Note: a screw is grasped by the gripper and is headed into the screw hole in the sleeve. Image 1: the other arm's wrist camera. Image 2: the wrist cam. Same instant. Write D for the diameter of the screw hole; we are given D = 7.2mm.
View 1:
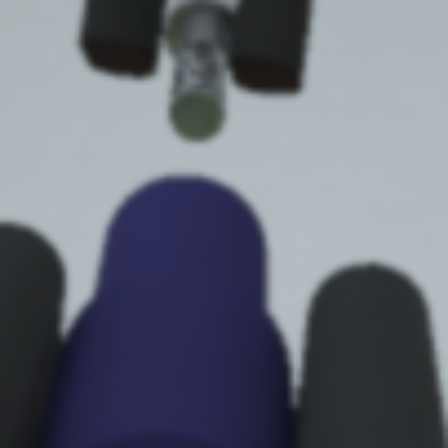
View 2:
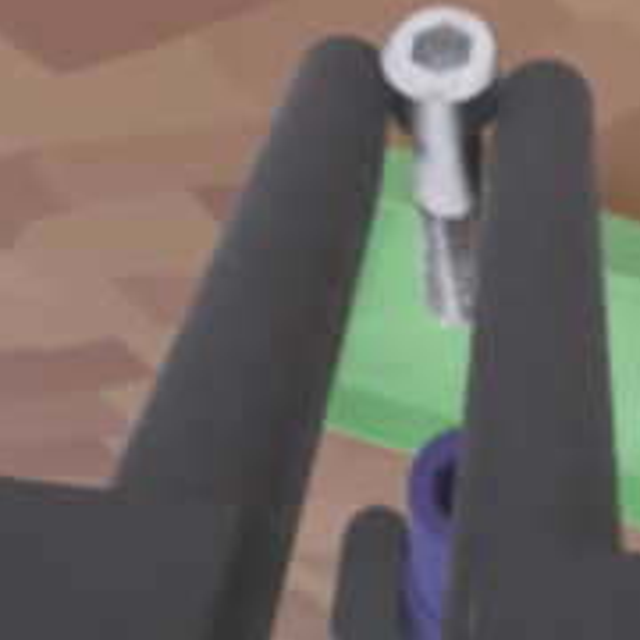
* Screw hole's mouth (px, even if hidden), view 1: (185, 250)
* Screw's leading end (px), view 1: (196, 115)
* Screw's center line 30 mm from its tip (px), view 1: (203, 37)
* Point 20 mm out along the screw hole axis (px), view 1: (192, 168)
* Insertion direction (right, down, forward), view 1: [0.00, 0.18, -0.98]
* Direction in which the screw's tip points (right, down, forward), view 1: [0.00, 0.18, -0.98]
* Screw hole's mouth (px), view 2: (466, 483)
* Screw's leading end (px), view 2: (456, 298)
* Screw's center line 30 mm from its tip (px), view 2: (444, 100)
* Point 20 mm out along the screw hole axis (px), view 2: (461, 394)
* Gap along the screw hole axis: 37 mm
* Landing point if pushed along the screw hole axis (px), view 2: (467, 478)
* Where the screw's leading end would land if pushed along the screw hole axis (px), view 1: (184, 257)
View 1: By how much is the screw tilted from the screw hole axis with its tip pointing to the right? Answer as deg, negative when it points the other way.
0.0
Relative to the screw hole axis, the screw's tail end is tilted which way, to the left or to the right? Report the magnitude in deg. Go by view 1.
0.0 deg
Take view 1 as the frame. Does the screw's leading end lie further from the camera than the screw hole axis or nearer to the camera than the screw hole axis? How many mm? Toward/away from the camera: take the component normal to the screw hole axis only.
Further, 1 mm
